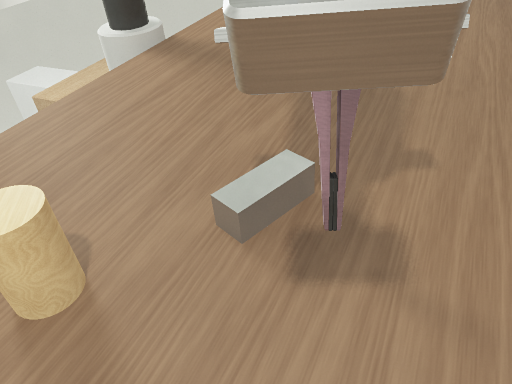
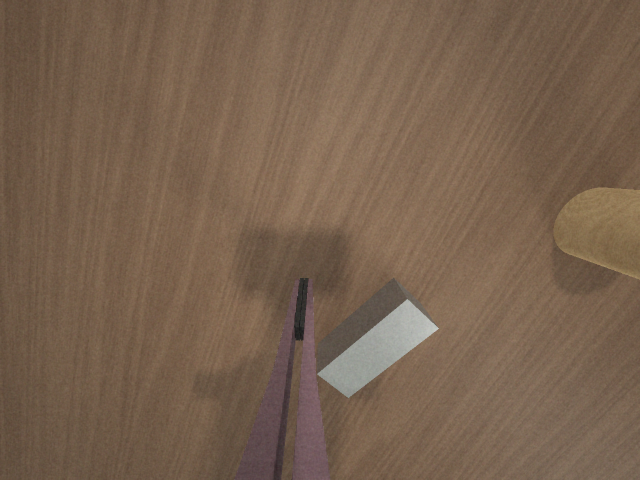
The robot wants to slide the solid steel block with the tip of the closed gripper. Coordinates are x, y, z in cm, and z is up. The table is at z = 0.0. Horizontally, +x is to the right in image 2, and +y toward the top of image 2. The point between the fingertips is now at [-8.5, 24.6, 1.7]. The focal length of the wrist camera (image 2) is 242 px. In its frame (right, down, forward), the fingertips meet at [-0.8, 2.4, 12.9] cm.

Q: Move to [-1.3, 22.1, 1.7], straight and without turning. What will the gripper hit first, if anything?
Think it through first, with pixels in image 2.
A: Path of the gripper's tip: [304, 284] to [433, 325]
Height above the table: 1.7 cm to 1.7 cm
After 3.6 cm, a finger hits the solid steel block at [377, 324].
Answer: The solid steel block

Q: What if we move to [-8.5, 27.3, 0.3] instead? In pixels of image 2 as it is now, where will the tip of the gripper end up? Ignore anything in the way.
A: [305, 230]
